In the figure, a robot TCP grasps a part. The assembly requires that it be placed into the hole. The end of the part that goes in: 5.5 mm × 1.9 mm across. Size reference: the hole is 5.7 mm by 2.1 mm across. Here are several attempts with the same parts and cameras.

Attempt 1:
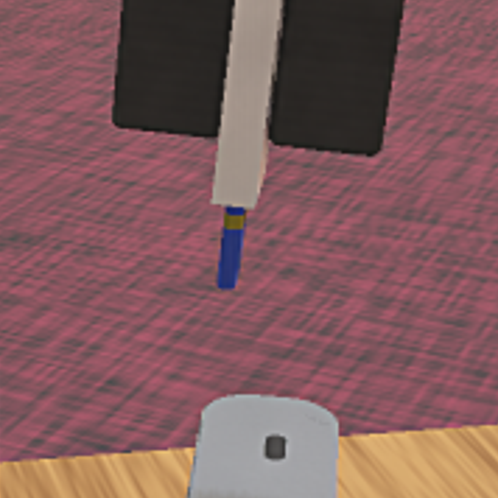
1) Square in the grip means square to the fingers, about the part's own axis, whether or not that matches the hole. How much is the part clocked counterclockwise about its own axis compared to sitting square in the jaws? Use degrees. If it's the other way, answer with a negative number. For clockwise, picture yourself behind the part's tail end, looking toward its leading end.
-2

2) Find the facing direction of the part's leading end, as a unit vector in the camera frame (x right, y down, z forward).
[-0.06, 0.90, 0.43]

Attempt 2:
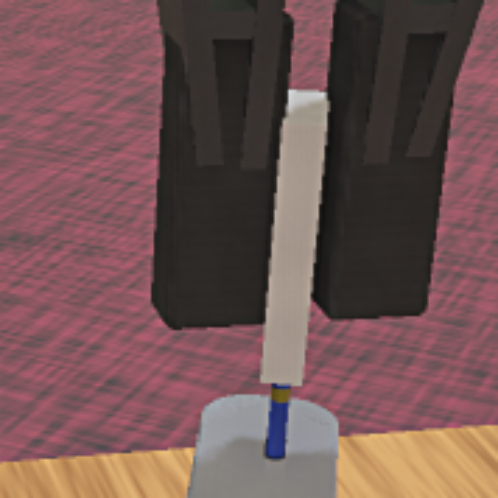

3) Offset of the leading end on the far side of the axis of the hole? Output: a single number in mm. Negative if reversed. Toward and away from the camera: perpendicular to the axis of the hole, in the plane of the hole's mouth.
0.0

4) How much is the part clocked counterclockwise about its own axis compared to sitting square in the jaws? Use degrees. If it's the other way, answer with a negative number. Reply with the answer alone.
-20

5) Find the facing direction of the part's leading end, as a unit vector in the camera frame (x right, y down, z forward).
[-0.01, 0.90, 0.43]

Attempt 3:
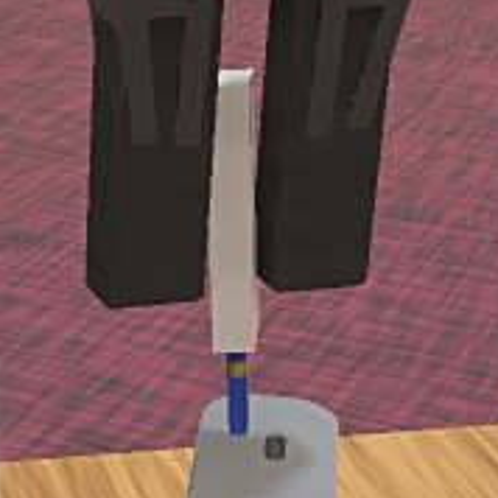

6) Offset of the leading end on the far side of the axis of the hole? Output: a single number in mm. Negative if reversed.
0.5

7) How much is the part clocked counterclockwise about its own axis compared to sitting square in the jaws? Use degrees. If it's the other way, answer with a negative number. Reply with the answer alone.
-26

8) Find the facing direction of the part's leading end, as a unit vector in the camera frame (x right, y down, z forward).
[0.06, 0.95, 0.29]

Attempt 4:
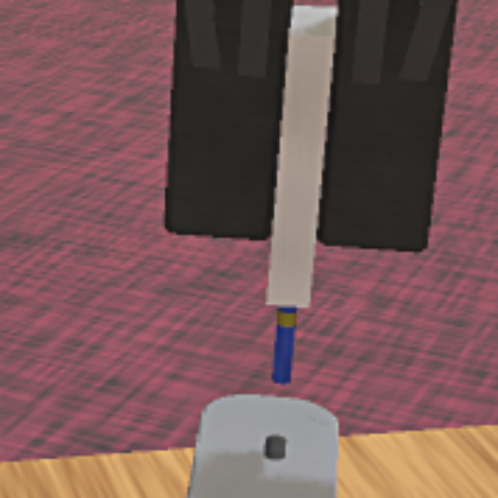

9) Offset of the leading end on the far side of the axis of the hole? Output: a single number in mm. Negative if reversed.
0.0

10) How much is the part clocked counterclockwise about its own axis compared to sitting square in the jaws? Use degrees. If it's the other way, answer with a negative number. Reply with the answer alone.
0

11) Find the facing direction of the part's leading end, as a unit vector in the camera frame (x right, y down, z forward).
[-0.01, 0.90, 0.43]

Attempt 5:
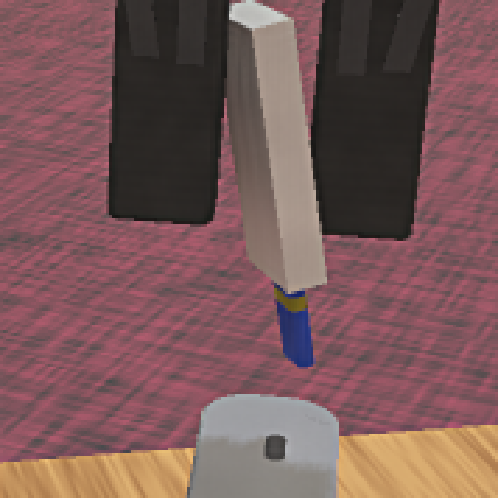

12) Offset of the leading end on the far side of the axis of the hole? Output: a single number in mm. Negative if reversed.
3.2

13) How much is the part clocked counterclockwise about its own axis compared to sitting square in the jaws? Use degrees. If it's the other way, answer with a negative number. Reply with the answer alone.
23

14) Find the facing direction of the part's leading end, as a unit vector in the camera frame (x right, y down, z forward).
[0.19, 0.90, 0.40]

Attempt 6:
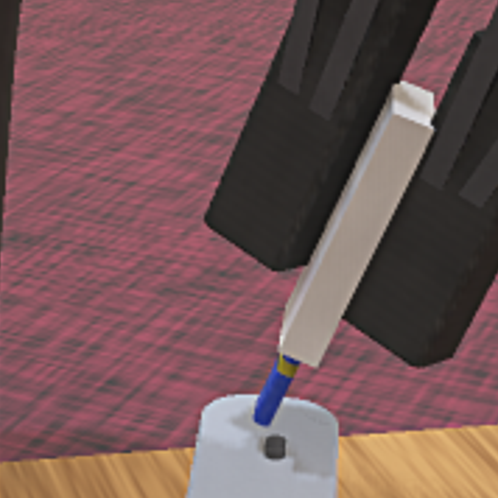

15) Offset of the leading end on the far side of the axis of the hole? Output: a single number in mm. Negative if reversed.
1.2

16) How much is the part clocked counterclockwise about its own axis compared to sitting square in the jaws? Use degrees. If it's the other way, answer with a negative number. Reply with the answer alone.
31

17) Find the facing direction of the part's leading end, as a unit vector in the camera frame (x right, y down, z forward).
[-0.33, 0.82, 0.48]

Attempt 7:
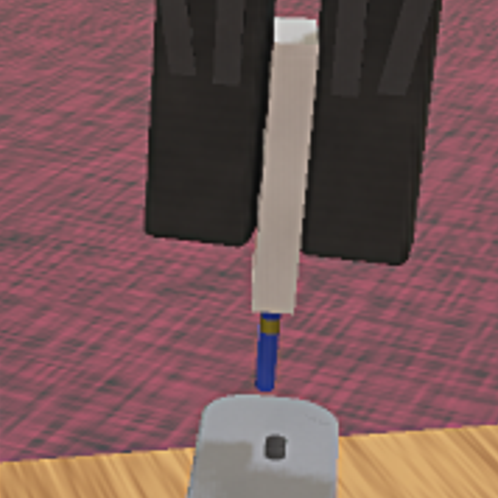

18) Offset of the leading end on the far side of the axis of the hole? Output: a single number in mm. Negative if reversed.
1.0

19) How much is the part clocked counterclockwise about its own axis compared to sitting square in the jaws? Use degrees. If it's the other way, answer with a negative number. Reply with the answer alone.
10

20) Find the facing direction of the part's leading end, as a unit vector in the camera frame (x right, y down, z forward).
[-0.02, 0.92, 0.40]

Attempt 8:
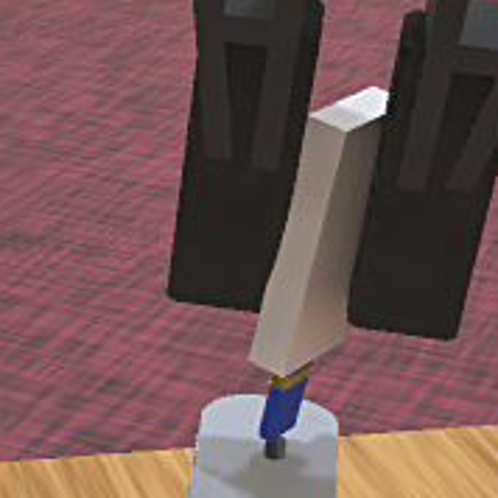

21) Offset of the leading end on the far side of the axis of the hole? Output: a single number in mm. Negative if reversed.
-0.1

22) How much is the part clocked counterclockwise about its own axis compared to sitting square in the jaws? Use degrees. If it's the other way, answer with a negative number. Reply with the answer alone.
-30

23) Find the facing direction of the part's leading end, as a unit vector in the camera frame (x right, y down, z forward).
[-0.13, 0.83, 0.54]
